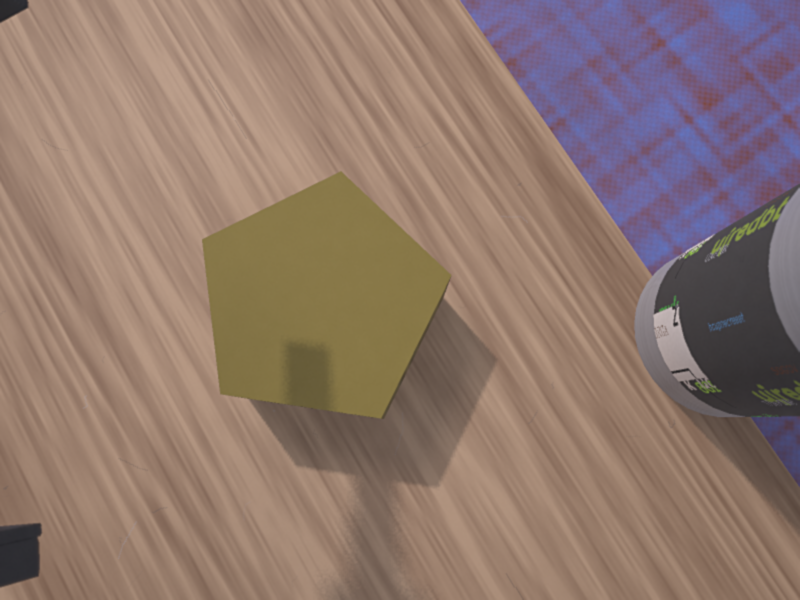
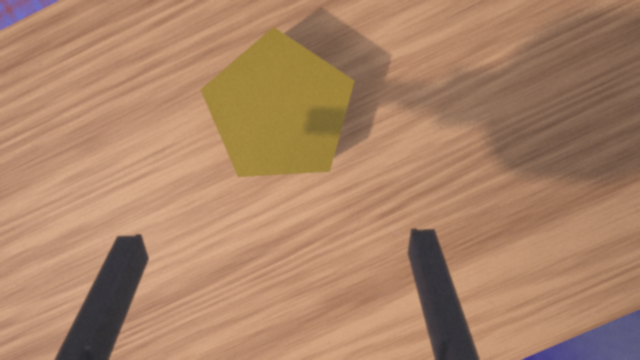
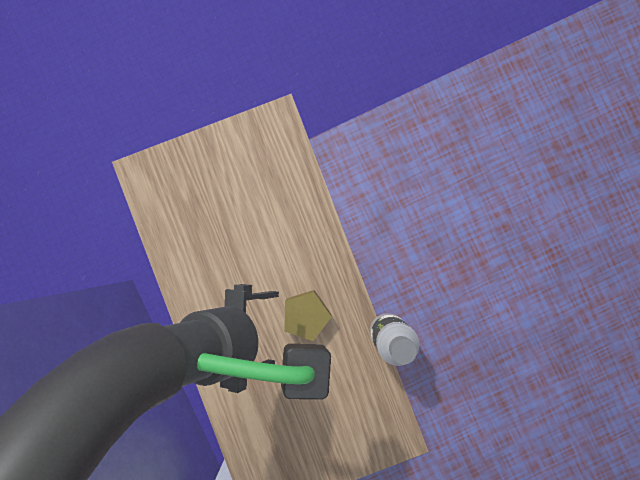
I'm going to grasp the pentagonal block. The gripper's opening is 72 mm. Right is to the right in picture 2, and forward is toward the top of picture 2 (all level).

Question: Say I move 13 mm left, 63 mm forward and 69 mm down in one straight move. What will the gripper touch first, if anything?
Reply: Nothing
